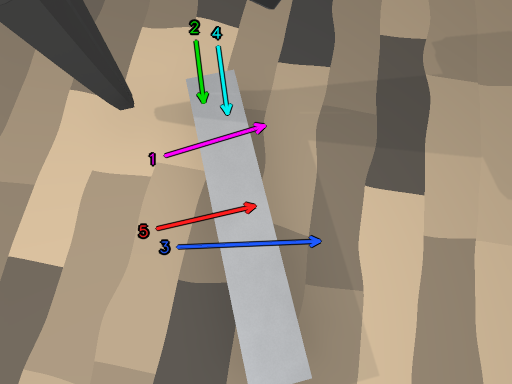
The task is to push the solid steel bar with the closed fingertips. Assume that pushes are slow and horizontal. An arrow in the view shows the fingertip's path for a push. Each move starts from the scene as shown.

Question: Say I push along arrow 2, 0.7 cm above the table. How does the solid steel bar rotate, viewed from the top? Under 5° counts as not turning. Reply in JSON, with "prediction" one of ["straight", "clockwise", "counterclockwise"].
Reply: {"prediction": "straight"}

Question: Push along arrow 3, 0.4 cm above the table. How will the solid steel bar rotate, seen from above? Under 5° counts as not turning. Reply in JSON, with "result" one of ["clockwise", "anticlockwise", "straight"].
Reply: {"result": "anticlockwise"}
